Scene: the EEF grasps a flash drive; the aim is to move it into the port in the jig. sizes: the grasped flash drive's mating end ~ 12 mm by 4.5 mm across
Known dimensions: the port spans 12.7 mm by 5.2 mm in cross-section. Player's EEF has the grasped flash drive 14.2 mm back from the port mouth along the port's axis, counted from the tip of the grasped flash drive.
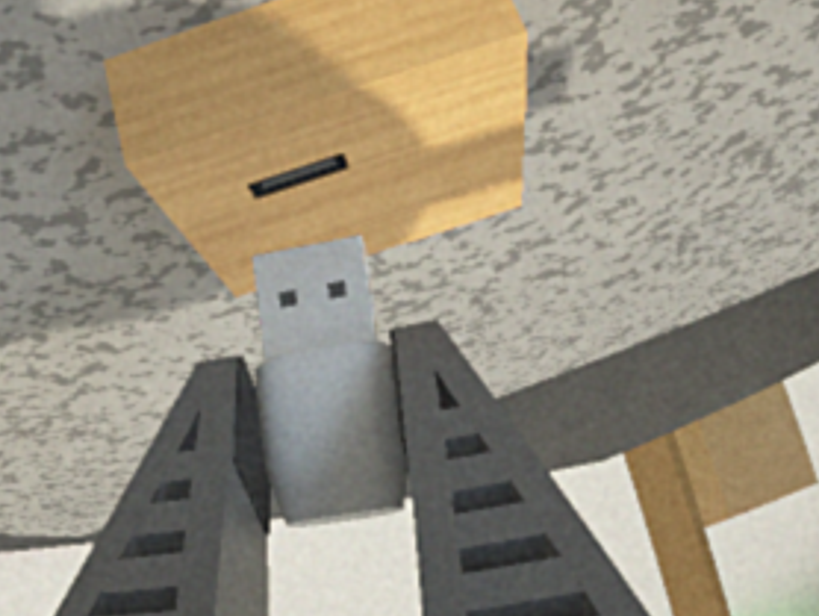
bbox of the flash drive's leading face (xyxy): [251, 233, 366, 267]
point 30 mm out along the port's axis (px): (365, 405)
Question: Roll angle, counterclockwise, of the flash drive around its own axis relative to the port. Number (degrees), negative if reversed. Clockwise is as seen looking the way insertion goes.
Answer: 0
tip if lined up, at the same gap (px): (329, 280)
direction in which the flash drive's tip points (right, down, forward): [-0.10, -0.92, 0.38]
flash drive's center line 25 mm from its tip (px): (340, 479)
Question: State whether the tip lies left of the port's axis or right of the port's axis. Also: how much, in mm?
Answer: left, 1.3 mm
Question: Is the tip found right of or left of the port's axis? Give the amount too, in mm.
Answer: left, 1.3 mm
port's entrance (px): (298, 176)
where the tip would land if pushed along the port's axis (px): (276, 140)
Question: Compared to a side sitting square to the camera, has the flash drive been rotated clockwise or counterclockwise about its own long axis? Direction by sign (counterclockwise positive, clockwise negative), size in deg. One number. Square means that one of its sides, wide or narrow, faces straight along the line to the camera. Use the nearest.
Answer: 8
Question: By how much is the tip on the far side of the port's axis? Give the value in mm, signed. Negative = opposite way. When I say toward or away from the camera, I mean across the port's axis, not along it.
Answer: -10.8
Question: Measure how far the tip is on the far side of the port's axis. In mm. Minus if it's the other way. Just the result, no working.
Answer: -10.8
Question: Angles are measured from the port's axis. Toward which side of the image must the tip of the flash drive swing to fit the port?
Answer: Left
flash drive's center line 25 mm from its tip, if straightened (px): (371, 472)
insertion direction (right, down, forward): [-0.23, -0.89, 0.39]
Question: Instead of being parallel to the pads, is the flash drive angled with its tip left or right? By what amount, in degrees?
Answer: 0 degrees
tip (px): (309, 251)
